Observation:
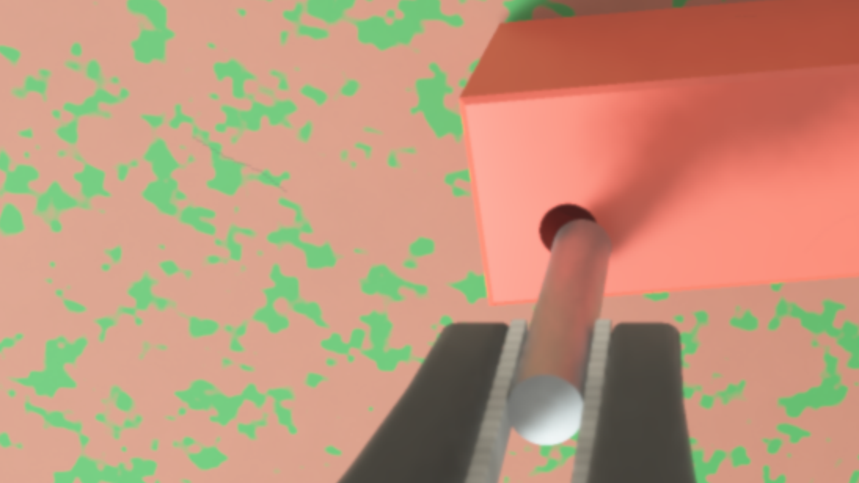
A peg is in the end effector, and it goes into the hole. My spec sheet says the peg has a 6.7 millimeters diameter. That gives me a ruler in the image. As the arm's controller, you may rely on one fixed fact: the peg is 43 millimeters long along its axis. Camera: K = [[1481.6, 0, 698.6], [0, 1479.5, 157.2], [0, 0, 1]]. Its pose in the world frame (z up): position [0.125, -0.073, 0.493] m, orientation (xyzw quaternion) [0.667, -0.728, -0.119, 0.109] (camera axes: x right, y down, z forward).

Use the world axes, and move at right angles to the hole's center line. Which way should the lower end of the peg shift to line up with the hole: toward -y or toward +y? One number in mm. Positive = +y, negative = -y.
+1
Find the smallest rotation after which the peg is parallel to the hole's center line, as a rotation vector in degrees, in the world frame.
[0, -3, 0]
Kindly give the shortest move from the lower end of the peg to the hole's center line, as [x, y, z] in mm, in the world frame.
[2.0, 1.4, 0.0]
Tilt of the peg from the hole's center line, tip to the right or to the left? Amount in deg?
0.6° right
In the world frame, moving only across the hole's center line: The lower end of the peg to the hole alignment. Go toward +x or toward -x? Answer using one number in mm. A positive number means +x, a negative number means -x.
+2
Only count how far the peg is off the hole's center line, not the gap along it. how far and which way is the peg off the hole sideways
2 mm right
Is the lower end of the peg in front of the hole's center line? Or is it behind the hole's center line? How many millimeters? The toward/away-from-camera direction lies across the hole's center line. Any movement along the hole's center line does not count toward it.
1 mm behind
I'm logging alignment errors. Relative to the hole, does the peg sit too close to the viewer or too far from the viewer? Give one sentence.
It sits too far from the viewer.
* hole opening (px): (568, 231)
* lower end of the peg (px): (582, 247)
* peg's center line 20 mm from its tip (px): (567, 311)
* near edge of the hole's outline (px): (574, 204)
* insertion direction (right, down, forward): [0.00, -0.32, 0.95]
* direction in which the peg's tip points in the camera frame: [0.00, -0.27, 0.96]
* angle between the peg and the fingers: 2.8°
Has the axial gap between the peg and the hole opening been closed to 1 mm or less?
yes
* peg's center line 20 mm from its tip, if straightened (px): (568, 320)
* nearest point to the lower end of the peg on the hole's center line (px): (568, 232)
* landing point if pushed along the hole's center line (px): (582, 246)
